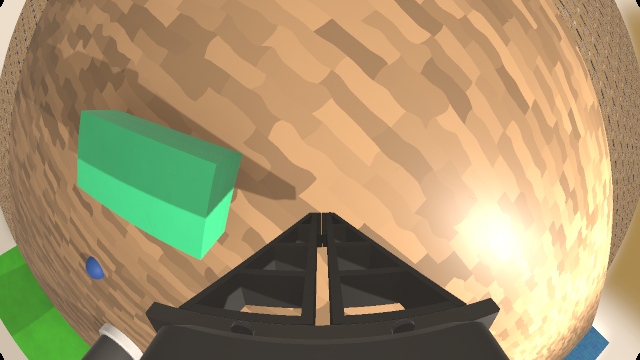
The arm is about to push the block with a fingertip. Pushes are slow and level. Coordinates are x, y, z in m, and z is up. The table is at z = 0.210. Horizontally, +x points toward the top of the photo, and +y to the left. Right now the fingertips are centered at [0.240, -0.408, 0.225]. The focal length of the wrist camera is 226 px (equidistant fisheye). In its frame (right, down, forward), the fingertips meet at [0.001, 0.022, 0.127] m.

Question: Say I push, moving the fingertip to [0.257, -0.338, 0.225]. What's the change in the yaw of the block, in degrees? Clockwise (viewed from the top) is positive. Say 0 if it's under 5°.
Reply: 0

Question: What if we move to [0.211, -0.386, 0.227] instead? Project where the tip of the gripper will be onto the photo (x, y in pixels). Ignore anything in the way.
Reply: [285, 261]

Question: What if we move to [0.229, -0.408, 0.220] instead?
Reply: [321, 231]
